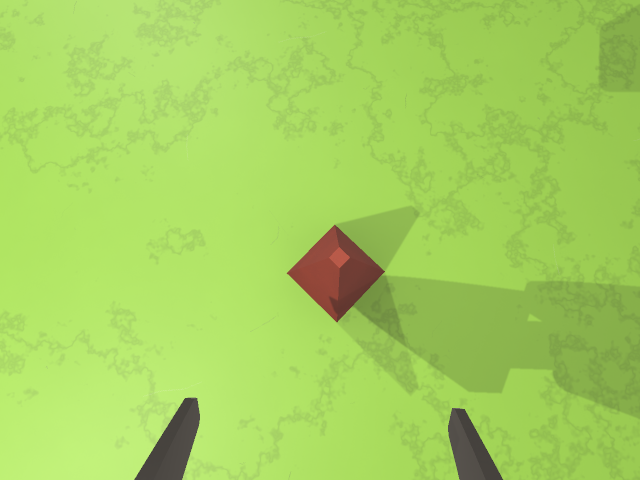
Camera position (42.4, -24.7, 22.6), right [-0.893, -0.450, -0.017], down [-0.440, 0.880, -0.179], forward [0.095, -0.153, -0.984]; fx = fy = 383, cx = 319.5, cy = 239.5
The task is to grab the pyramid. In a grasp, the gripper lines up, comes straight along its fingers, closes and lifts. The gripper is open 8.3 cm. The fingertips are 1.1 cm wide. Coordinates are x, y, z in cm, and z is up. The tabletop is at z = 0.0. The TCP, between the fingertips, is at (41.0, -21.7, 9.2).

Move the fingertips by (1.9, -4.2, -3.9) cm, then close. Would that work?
No.

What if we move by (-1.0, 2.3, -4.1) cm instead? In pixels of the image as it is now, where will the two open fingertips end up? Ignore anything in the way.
(224, 446) and (420, 454)

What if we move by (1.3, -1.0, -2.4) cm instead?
(202, 352) and (410, 359)
